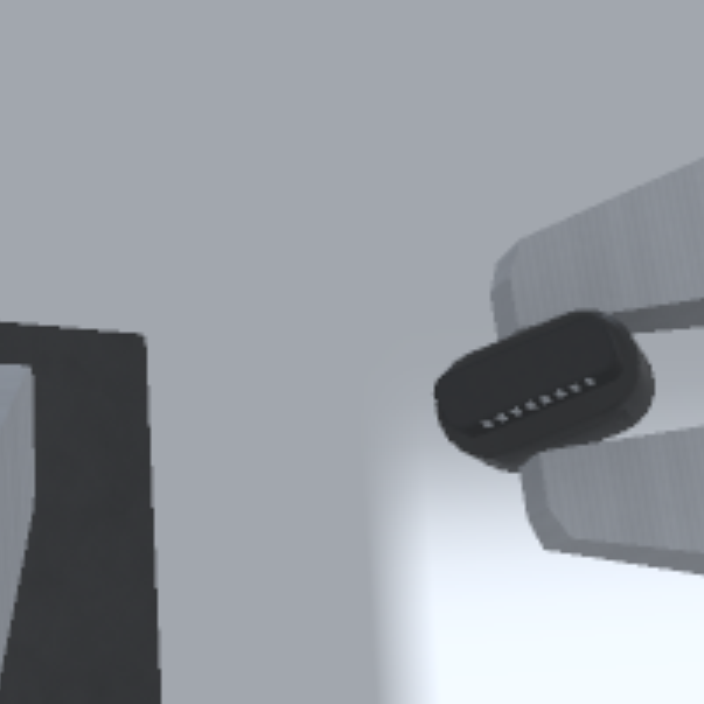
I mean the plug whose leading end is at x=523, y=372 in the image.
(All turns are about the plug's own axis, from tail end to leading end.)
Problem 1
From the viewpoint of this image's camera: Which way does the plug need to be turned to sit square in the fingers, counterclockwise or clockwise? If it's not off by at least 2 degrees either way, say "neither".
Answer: clockwise
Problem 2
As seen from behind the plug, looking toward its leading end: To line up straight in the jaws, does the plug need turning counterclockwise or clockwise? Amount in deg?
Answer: counterclockwise, 13 degrees
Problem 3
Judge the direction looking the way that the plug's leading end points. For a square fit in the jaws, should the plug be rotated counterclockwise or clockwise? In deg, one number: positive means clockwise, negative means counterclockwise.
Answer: -13
